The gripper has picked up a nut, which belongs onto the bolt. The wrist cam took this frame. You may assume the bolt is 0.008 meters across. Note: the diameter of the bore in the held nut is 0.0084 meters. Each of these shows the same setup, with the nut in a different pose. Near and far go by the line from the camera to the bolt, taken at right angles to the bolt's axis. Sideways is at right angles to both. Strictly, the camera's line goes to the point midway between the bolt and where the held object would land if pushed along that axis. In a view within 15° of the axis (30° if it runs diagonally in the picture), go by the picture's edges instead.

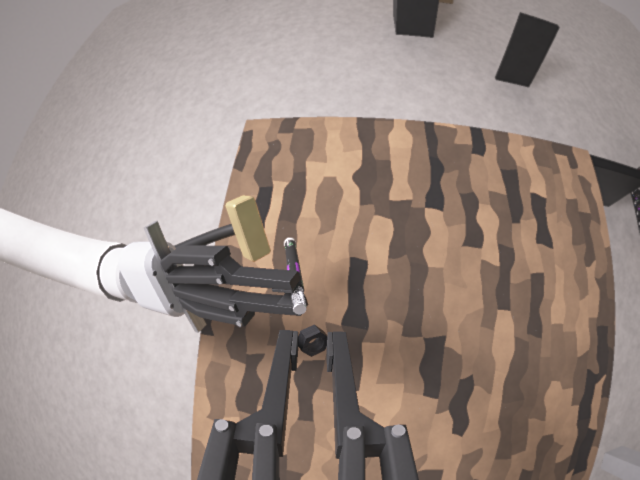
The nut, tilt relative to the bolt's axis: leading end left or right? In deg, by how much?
left, 18°
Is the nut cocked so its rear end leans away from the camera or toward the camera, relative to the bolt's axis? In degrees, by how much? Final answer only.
0°
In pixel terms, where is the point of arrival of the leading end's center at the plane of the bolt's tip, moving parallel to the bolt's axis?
(303, 302)

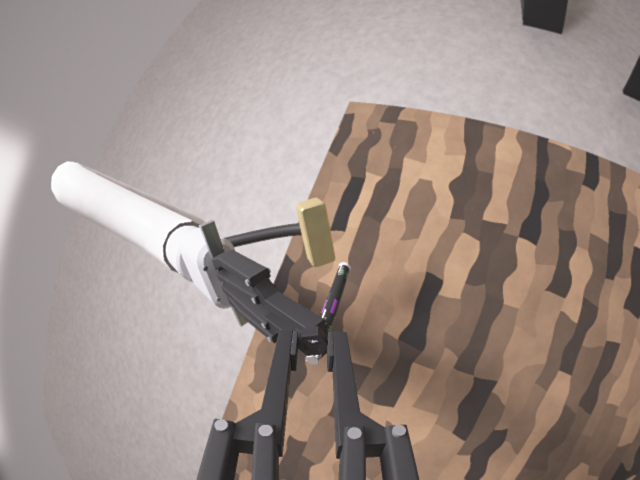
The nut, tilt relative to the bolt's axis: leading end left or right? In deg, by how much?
left, 13°
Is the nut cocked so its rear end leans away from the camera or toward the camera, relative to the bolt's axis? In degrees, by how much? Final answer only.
toward, 8°
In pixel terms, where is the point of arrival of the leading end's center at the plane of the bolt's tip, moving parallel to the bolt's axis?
(315, 329)

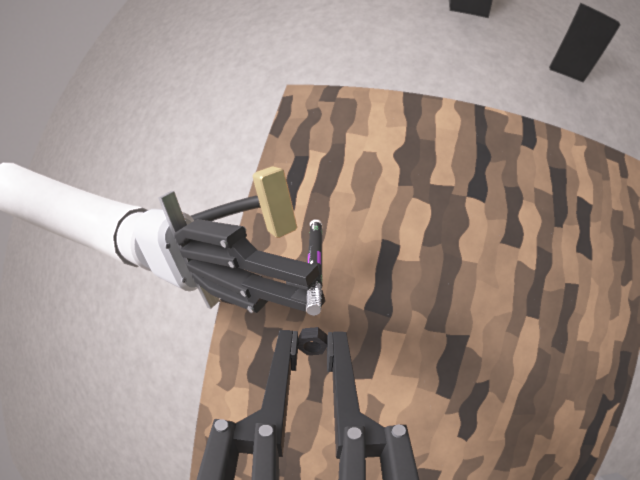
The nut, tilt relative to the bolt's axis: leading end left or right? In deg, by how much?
right, 1°
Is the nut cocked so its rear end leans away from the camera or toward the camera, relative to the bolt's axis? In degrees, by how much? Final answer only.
0°
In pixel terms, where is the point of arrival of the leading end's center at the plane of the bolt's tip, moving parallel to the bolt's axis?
(313, 315)

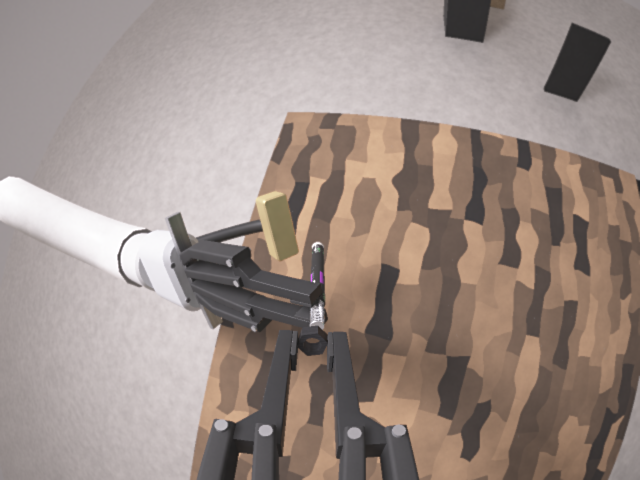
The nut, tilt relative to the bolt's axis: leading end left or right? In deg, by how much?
right, 1°
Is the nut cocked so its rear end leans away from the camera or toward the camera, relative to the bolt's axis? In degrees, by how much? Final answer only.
toward, 6°
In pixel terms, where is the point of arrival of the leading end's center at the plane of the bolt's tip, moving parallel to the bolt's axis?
(313, 320)

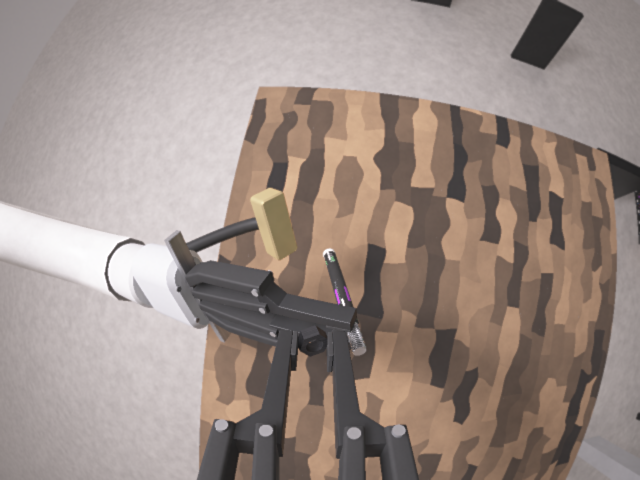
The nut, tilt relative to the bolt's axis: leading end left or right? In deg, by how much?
left, 10°
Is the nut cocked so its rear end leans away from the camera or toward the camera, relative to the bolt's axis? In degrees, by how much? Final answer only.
toward, 5°
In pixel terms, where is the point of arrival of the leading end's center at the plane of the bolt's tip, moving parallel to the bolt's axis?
(310, 334)

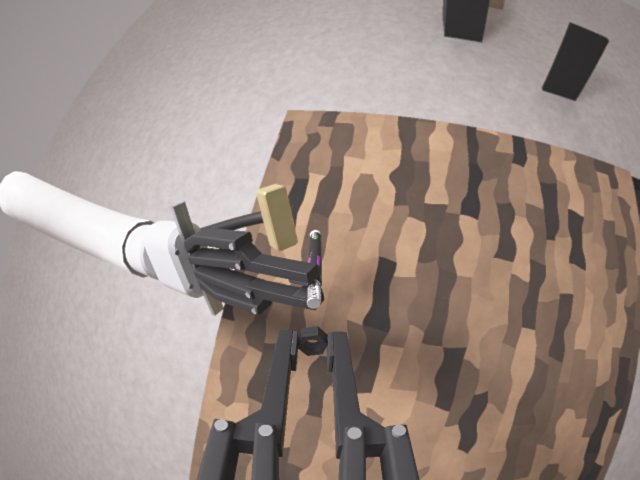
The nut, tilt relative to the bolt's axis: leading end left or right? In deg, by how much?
0°
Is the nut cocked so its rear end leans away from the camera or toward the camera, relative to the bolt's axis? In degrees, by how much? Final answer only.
0°
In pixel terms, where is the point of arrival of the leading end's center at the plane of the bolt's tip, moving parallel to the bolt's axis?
(313, 303)

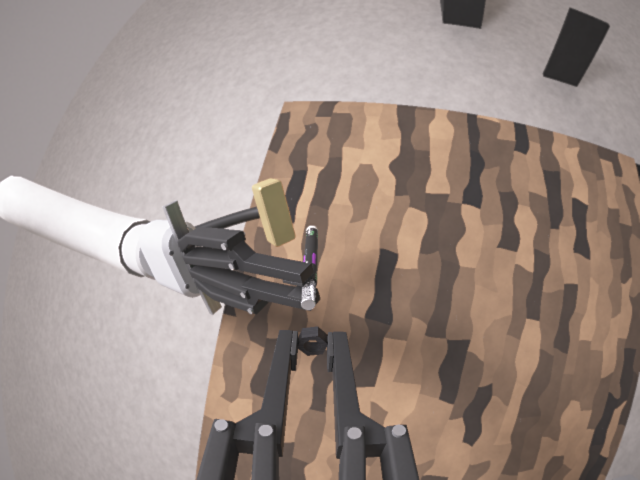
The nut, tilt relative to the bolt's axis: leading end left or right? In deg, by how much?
0°
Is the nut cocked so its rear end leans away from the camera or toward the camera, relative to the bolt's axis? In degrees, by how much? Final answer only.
0°
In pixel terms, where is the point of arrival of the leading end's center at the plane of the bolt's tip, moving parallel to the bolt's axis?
(313, 307)

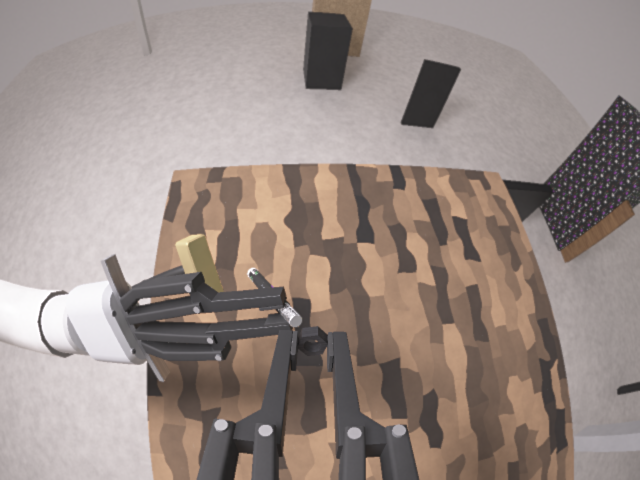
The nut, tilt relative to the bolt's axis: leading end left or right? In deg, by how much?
right, 29°
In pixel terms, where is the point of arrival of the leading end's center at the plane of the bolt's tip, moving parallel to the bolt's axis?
(293, 316)
